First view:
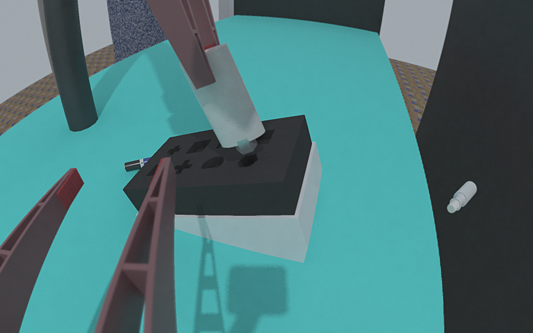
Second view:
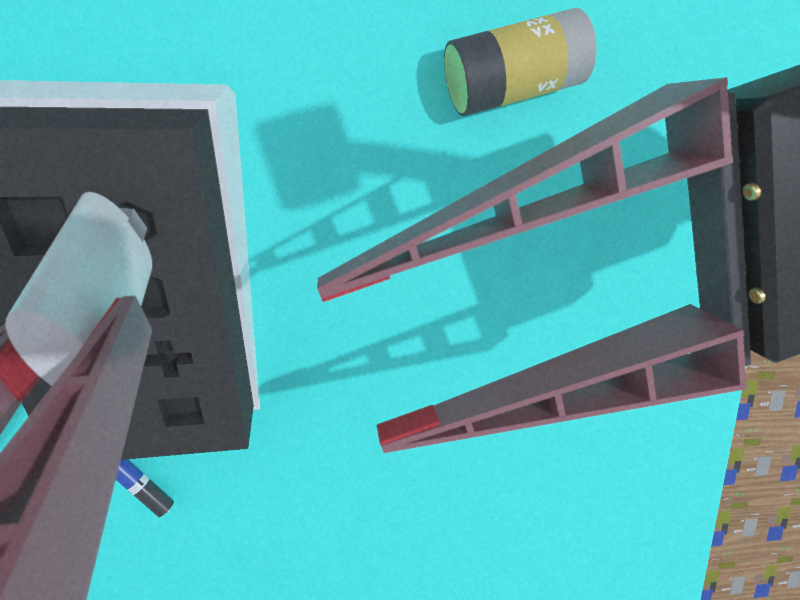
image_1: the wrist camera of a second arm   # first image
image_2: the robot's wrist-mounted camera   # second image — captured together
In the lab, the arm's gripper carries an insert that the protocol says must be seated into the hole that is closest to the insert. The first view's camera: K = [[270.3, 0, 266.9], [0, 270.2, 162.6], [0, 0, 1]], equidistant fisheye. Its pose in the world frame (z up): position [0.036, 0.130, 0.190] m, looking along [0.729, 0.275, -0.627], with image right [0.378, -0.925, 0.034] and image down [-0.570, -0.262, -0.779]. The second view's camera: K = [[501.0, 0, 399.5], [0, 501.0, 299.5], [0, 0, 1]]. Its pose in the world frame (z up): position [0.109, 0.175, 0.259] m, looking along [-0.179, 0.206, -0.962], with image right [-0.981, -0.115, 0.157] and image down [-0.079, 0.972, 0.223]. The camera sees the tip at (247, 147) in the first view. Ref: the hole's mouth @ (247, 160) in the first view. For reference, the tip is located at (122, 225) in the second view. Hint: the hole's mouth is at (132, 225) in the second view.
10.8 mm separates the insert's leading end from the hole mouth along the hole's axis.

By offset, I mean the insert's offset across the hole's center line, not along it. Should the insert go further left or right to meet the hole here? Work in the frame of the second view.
left
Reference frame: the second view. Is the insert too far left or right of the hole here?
right
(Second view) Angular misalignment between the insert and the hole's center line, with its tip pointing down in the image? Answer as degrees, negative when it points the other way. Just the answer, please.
-0.5
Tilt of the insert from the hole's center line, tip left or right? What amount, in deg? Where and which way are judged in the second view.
left, 6.9°
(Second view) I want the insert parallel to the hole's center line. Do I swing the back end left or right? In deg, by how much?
left, 6.9°
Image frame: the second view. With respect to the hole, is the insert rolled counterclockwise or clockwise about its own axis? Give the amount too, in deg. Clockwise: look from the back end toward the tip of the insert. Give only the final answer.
counterclockwise, 19.8°
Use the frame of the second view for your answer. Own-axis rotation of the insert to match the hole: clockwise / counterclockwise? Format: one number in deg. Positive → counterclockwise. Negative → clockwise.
-19.8
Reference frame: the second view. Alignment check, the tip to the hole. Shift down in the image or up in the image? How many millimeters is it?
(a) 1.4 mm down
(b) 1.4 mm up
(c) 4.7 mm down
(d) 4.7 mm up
c
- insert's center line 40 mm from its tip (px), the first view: (223, 98)
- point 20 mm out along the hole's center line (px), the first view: (237, 136)
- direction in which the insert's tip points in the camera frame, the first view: [0.33, 0.72, 0.61]
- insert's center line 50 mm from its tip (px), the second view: (86, 309)
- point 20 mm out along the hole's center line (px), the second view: (113, 251)
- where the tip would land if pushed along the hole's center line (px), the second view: (132, 212)
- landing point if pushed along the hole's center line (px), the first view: (252, 160)
